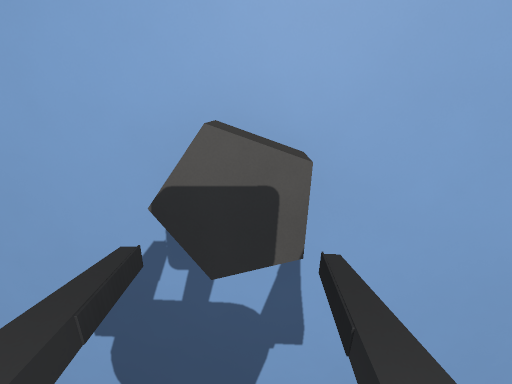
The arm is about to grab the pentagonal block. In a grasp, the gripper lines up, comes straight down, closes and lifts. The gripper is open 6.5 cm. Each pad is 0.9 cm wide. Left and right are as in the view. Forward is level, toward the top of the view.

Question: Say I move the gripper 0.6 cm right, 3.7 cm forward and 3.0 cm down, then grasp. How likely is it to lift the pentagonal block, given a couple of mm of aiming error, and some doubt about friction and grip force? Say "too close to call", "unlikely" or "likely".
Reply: too close to call

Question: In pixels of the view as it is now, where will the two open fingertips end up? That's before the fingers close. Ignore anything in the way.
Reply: (175, 143) and (326, 147)

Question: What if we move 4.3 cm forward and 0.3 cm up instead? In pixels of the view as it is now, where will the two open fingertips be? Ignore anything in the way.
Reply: (114, 136) and (335, 142)
